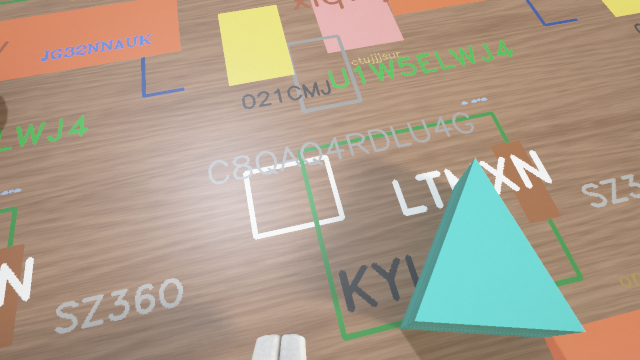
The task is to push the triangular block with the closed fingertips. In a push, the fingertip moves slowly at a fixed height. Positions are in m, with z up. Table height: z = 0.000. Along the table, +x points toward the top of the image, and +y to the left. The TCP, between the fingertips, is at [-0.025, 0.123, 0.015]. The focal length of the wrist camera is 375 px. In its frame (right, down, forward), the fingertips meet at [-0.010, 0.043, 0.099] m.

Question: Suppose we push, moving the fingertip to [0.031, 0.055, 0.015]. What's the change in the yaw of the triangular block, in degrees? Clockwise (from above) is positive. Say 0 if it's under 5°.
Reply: 17
